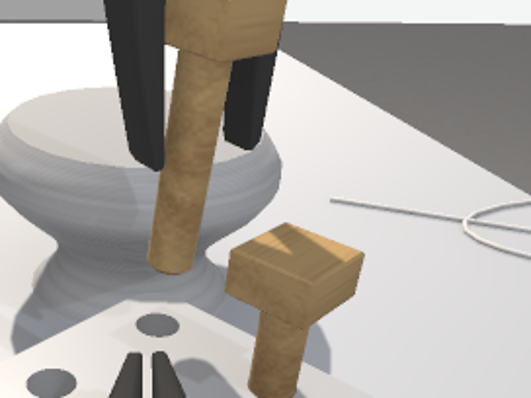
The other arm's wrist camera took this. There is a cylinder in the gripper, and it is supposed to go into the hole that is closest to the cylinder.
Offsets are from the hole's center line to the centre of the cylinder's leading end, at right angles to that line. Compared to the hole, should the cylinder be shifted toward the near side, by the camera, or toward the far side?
Toward the far side, 2.6 mm.
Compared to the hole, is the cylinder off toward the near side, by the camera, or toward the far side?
Toward the near side, 2.6 mm.
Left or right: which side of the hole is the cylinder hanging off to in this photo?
right
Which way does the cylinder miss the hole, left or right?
right
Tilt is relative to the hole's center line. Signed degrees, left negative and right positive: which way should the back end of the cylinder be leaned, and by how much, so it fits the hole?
-5°
